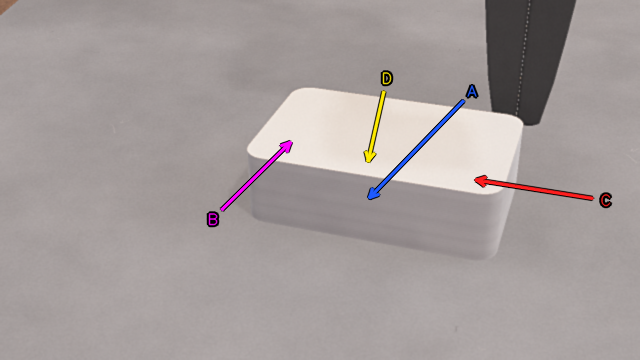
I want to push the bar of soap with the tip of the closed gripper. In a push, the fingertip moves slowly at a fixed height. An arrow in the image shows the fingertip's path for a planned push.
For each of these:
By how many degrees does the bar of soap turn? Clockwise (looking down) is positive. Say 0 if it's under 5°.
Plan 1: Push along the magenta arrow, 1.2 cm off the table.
34
